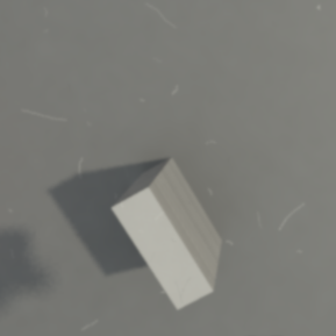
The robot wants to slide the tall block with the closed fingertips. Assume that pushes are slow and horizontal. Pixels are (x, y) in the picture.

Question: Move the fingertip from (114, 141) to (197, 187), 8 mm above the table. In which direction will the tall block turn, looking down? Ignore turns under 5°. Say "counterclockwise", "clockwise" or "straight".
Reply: clockwise
